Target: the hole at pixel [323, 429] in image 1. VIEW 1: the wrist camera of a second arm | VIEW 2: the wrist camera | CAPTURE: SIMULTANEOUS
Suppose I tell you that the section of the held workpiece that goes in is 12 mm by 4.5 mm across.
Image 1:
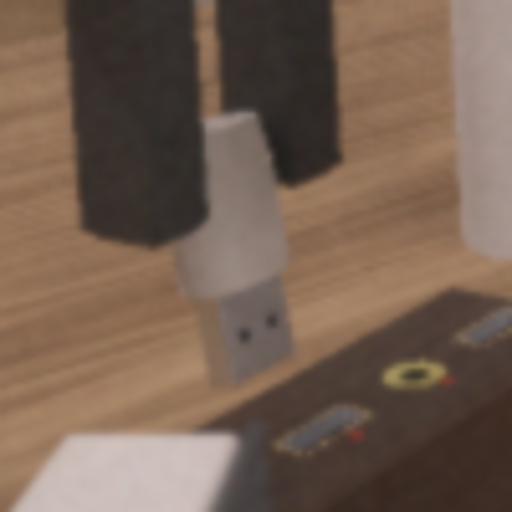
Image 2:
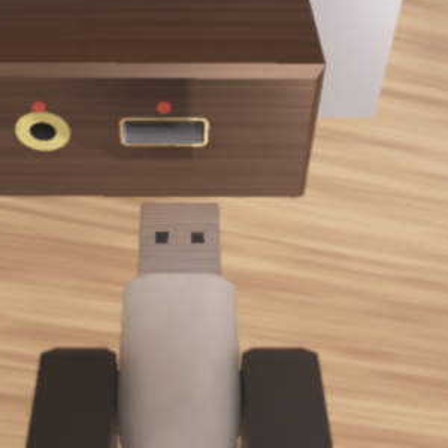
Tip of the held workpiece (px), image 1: (254, 369)
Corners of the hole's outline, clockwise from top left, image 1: (275, 445), (340, 406), (371, 413), (306, 453)
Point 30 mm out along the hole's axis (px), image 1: (311, 209)
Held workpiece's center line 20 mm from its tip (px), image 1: (225, 222)
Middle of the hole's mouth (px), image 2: (164, 132)
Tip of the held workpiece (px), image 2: (179, 209)
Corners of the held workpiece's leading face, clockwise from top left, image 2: (140, 202), (219, 202), (217, 216), (141, 216)
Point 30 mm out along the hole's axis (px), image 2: (159, 313)
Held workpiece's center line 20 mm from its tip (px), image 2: (179, 345)
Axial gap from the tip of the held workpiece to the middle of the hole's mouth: 7.4 mm
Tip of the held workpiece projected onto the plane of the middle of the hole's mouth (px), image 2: (179, 171)
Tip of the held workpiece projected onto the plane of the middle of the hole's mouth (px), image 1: (257, 423)
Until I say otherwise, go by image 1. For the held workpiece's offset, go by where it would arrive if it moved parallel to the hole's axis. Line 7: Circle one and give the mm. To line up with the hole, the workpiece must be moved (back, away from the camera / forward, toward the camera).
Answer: Forward, toward the camera, 4.5 mm
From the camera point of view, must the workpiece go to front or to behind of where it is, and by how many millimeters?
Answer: To front, 4.5 mm
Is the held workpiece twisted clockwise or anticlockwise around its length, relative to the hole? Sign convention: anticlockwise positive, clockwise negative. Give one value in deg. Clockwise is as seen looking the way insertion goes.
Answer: 0
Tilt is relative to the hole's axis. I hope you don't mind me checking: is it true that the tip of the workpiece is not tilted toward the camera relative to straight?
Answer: No
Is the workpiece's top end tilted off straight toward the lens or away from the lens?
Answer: Away from the lens, 7 degrees.
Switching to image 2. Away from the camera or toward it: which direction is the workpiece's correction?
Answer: Toward the camera.
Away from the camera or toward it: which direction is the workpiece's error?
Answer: Away from the camera.
